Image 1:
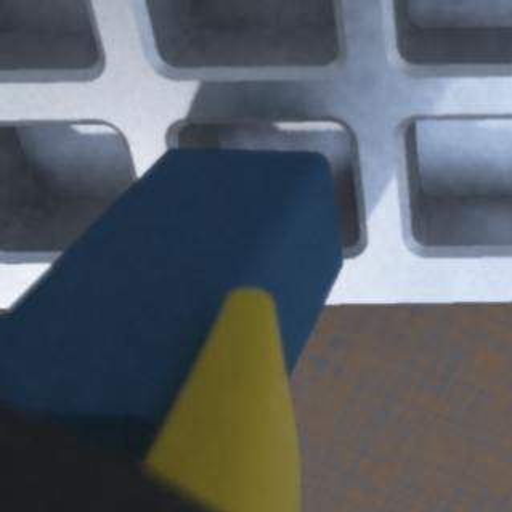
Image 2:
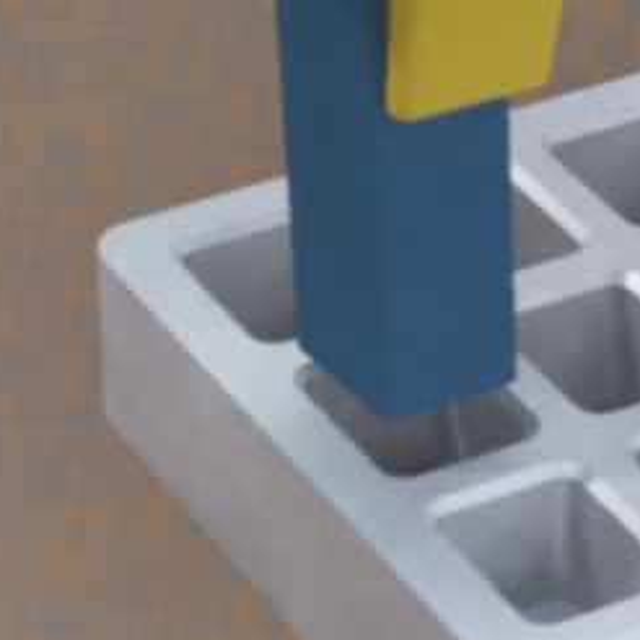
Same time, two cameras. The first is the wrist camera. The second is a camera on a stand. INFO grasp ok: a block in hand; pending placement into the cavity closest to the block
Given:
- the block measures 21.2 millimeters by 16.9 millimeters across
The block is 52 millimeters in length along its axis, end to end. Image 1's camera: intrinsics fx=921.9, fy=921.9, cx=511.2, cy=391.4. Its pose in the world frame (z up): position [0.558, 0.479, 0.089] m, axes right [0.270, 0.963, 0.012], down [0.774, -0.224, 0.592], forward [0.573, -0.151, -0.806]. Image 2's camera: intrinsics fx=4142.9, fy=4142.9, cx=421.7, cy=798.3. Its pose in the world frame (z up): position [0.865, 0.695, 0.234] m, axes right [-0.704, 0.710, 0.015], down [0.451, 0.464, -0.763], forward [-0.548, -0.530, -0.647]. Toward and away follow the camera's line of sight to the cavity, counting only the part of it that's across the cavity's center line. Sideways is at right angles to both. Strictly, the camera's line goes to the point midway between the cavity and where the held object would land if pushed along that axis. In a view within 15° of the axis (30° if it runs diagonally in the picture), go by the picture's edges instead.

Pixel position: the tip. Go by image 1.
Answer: (255, 212)
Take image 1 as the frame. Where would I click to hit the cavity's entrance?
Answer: (270, 192)
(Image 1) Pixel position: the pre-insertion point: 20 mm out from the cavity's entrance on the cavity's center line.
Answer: (235, 265)
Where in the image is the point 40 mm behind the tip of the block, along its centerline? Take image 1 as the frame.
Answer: (121, 402)
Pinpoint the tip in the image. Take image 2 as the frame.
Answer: (406, 361)
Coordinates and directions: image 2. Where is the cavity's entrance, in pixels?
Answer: (415, 401)
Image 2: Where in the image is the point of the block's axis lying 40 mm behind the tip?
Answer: (390, 20)
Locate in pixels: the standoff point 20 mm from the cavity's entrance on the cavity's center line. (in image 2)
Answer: (418, 245)
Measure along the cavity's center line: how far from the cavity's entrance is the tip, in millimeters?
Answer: 4.8 mm
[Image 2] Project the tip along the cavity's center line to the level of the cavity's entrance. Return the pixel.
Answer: (406, 398)
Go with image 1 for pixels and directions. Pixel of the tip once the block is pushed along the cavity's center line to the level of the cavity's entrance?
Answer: (263, 197)
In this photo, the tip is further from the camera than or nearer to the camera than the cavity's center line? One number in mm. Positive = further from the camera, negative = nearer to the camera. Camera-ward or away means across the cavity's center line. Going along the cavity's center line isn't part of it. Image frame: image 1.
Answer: 1.1
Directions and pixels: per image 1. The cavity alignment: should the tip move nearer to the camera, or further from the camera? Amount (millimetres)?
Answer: nearer, 1.1 mm
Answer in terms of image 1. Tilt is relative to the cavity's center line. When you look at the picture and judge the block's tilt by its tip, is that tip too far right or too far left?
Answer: The tip is too far right.
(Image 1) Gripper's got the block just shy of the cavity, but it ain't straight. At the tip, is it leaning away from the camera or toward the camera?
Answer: Toward
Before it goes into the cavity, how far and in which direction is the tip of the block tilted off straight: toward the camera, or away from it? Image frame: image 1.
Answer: 3° toward the camera
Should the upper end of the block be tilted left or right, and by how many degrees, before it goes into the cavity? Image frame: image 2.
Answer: Right, 3 degrees
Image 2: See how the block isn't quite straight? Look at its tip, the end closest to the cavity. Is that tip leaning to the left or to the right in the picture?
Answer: Right
